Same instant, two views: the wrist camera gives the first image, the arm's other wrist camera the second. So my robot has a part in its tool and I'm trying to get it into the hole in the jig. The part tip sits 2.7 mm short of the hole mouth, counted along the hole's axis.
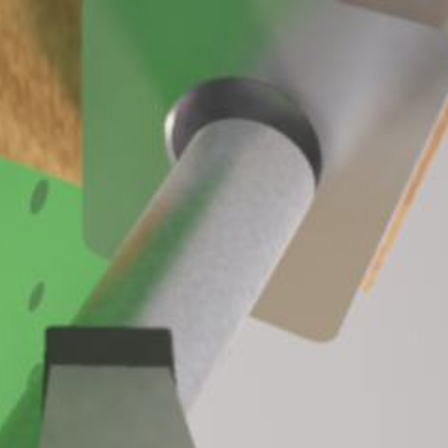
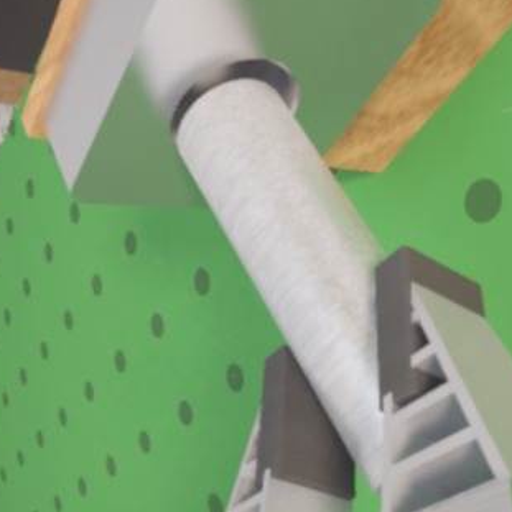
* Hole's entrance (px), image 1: (240, 154)
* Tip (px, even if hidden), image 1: (252, 169)
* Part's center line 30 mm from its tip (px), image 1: (183, 282)
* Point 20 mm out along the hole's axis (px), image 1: (196, 219)
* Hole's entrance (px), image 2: (236, 115)
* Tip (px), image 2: (227, 122)
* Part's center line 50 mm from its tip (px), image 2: (332, 291)
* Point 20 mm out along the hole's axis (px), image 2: (270, 182)
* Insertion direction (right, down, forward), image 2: [-0.42, -0.85, 0.32]
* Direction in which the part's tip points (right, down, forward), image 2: [-0.47, -0.80, 0.37]
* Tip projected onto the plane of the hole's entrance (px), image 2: (222, 113)
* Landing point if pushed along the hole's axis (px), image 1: (258, 160)

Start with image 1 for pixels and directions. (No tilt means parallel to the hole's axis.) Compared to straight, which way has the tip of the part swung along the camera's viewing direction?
Toward the camera

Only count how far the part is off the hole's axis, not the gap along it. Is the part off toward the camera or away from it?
toward

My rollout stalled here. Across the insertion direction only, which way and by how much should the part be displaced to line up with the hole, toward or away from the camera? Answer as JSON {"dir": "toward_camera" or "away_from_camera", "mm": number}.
{"dir": "away_from_camera", "mm": 1.1}

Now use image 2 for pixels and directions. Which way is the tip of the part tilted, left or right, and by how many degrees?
Left, 3.8 degrees

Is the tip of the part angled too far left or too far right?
Too far left

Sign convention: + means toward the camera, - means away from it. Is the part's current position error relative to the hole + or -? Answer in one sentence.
The error is +.

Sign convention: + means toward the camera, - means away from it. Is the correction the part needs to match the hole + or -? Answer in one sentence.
The correction is -.
